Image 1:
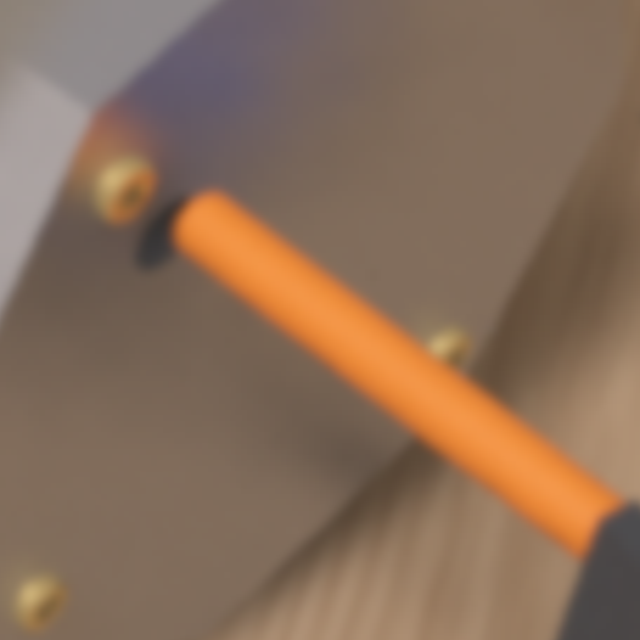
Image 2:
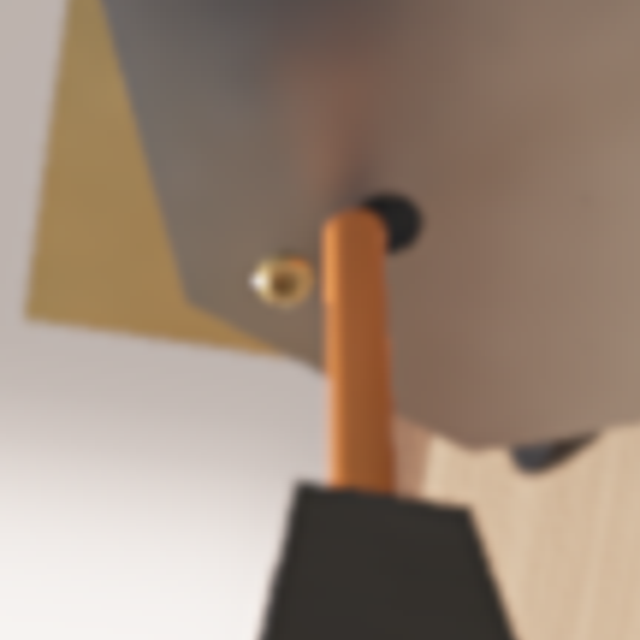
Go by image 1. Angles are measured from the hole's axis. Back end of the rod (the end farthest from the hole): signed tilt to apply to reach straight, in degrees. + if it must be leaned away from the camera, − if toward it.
2°

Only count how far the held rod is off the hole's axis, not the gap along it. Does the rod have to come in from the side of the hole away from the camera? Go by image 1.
No

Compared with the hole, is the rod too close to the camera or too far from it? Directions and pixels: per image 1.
Too close

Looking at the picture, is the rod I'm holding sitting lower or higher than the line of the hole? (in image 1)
higher

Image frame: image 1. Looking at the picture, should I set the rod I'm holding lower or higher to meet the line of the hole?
lower

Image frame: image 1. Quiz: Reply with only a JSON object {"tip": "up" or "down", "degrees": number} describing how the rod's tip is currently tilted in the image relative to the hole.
{"tip": "up", "degrees": 2}

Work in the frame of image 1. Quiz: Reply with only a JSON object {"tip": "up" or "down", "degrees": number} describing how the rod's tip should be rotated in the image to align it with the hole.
{"tip": "down", "degrees": 2}
